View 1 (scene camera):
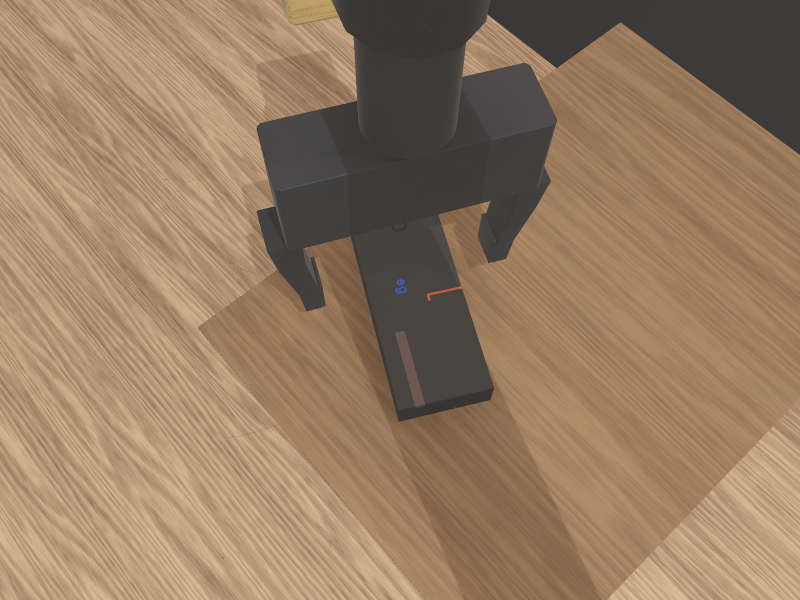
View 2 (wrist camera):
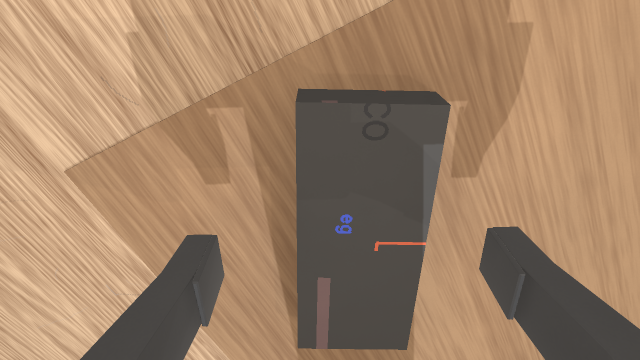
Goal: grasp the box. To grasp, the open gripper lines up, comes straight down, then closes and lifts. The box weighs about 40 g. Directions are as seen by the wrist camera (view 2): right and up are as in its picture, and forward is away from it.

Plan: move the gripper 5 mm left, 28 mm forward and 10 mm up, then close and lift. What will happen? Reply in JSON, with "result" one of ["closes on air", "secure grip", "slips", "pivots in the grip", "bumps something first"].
{"result": "secure grip"}
